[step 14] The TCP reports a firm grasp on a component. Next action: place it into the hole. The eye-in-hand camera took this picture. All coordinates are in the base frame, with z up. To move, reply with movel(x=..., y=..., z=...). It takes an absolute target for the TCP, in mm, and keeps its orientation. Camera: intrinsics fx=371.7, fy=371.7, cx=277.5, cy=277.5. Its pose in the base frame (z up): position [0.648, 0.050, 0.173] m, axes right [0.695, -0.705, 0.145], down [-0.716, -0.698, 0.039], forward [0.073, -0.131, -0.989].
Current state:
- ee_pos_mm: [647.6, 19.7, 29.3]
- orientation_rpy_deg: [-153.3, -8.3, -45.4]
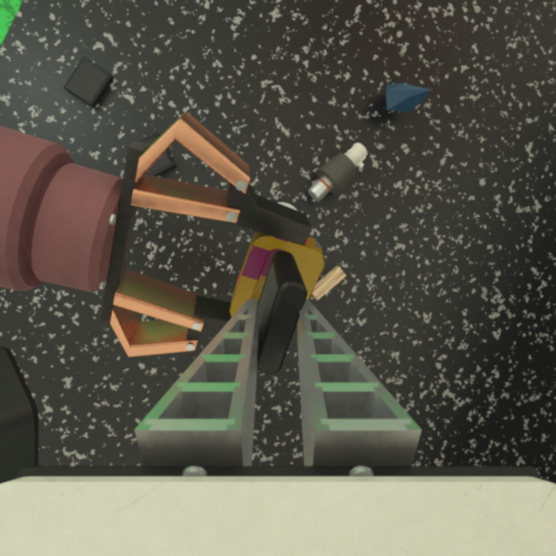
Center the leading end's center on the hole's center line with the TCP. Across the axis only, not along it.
movel(x=642.1, y=17.2, z=26.1)
